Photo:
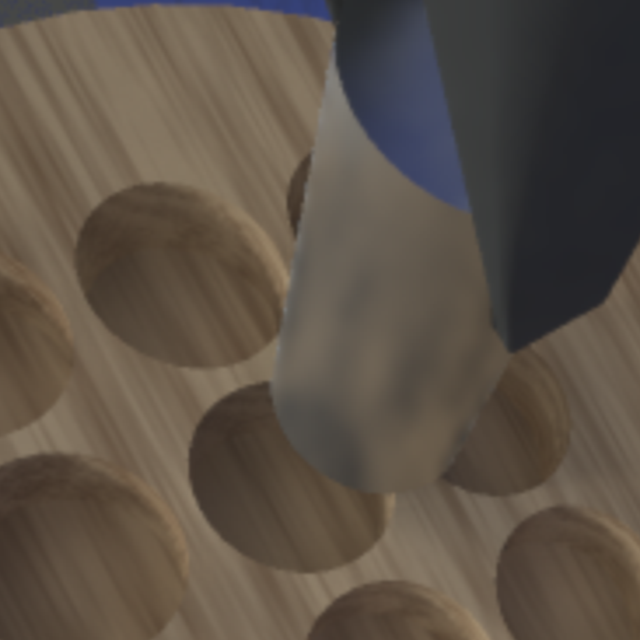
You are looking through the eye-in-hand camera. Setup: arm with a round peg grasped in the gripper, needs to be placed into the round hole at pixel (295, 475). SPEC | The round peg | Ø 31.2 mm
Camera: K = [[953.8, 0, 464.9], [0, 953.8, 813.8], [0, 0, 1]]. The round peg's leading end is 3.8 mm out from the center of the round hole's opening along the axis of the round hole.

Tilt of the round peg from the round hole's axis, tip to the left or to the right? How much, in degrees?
0 deg
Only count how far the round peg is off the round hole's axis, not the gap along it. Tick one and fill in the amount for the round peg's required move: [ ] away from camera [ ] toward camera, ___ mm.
Toward camera, 14.8 mm
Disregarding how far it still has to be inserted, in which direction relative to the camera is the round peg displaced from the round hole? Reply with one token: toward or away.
away
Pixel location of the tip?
(371, 401)
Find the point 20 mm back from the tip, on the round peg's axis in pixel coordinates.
(402, 317)
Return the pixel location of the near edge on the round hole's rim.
(265, 565)
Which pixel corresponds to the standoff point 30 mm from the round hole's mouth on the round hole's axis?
(327, 354)
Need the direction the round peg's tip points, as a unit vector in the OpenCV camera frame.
[-0.30, 0.17, 0.94]
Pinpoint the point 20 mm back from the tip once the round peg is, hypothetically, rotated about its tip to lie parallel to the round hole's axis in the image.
(402, 317)
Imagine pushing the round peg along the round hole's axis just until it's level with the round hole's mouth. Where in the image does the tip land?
(366, 415)
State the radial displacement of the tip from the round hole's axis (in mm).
16.7
